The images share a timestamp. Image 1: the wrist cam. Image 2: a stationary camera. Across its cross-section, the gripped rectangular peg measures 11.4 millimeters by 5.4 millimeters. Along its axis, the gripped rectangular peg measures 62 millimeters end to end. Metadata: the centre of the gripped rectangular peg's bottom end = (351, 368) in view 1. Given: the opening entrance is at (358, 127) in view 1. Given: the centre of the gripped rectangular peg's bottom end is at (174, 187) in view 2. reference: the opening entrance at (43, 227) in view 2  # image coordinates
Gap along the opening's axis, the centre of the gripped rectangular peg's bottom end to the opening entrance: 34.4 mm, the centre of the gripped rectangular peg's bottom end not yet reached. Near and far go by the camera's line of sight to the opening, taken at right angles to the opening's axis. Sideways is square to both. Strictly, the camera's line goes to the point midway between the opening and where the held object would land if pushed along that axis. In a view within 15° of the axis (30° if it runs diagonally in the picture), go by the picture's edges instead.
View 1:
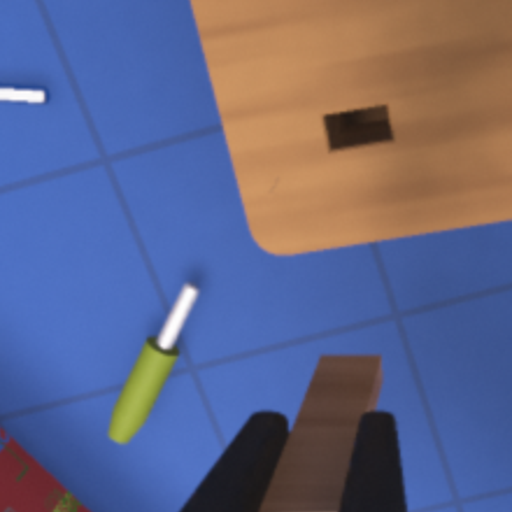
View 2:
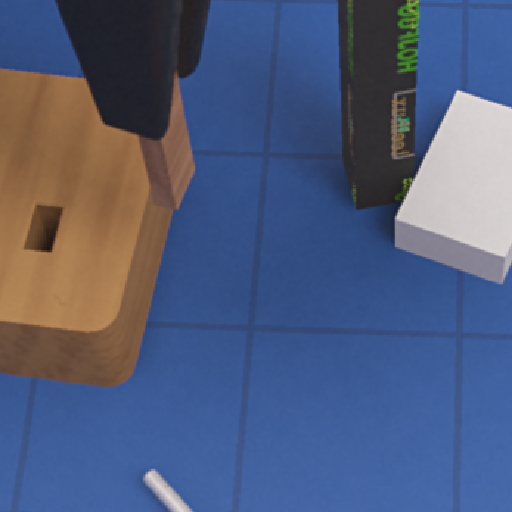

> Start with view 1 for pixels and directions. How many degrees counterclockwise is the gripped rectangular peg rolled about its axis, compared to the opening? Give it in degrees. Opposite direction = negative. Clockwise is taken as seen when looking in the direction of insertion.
-9.4
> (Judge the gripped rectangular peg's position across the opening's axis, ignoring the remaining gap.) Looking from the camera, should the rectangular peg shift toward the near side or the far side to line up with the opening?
Near side
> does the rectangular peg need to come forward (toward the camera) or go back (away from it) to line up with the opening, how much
forward, 34.2 mm
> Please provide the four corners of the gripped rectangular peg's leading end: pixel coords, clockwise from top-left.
(320, 354), (381, 355), (382, 381), (322, 381)
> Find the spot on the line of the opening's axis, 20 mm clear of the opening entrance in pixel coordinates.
(345, 148)
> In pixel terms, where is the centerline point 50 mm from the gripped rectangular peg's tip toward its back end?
(313, 491)
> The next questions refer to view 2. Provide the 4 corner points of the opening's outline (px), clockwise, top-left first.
(35, 203), (63, 206), (50, 251), (22, 247)
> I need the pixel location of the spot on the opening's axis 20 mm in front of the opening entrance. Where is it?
(27, 182)
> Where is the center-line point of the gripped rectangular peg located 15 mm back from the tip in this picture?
(166, 148)
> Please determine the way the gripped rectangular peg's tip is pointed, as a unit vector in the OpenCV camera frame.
[0.02, 0.48, 0.88]
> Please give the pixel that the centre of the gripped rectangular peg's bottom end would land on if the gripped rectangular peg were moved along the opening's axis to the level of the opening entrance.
(190, 264)
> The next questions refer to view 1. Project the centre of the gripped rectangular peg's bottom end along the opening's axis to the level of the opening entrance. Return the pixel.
(371, 308)
